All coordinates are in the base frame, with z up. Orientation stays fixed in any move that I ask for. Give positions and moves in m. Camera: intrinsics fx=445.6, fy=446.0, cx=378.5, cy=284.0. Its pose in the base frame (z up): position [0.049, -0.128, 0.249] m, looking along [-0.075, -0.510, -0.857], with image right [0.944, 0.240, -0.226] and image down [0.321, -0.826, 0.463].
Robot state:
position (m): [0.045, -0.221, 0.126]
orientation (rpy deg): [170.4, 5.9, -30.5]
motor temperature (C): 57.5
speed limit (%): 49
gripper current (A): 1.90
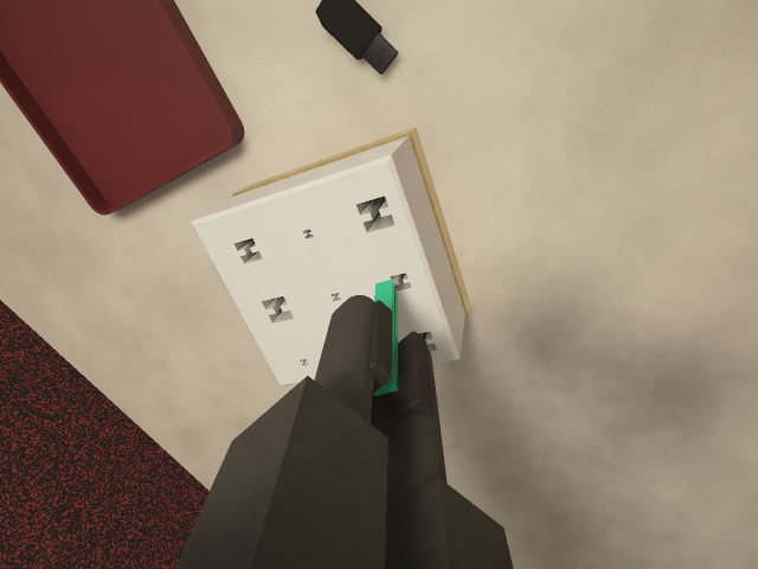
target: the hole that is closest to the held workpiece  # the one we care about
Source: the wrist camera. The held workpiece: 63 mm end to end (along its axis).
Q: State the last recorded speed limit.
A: 49%
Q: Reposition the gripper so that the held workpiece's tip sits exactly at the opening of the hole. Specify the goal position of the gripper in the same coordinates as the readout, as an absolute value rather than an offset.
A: [0.049, -0.221, 0.117]
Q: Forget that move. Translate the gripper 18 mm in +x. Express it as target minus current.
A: [0.018, 0.000, 0.000]
